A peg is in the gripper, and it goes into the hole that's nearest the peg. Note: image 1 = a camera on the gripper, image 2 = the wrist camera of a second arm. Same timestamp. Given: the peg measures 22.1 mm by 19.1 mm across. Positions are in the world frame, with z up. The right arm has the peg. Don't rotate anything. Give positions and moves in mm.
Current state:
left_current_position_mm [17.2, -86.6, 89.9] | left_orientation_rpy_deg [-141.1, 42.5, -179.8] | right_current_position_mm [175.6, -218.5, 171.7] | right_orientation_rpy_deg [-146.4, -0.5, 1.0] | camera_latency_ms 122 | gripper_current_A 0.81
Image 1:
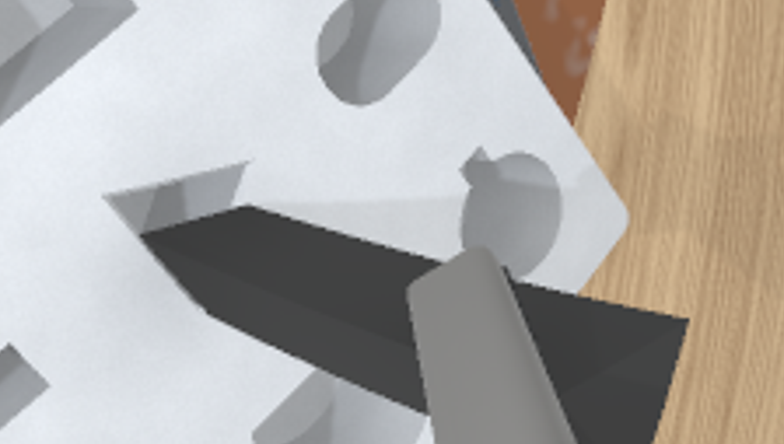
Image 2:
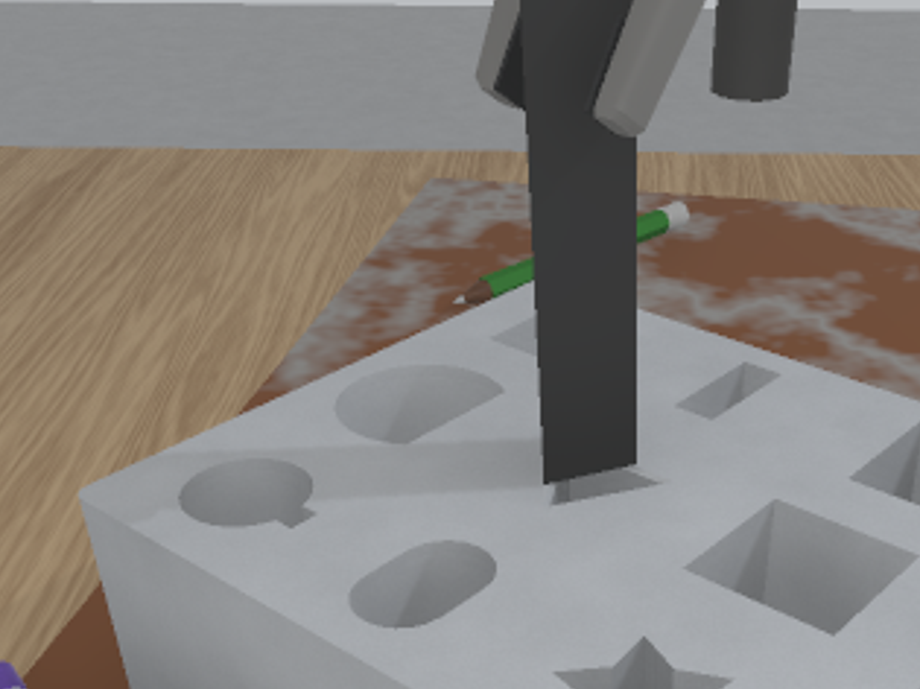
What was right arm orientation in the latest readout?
[-146.4, -0.5, 1.0]
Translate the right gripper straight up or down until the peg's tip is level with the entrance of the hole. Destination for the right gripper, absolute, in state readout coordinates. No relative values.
[175.6, -218.5, 171.2]
